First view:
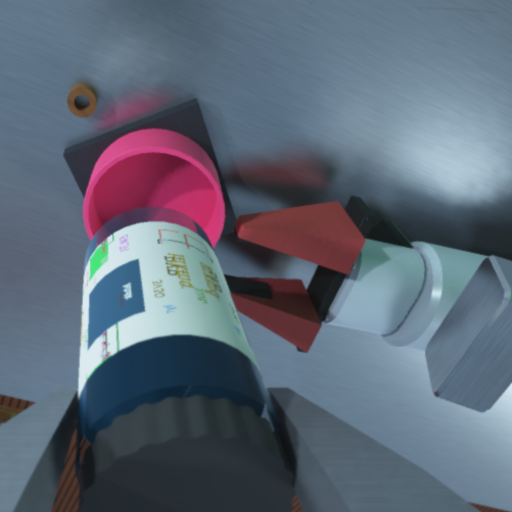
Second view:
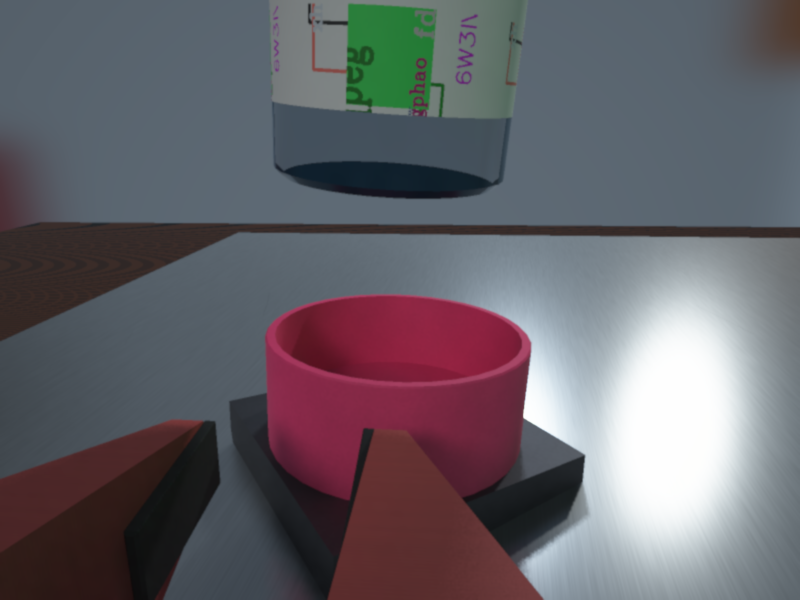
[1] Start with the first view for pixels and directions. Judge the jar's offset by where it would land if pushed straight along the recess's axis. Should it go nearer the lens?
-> Yes
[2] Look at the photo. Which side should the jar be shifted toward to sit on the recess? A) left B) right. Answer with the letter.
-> B
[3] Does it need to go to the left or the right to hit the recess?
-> right
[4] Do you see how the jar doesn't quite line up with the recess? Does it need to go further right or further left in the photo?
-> It needs to go further right.
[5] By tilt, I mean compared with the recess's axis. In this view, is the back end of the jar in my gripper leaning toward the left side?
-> No
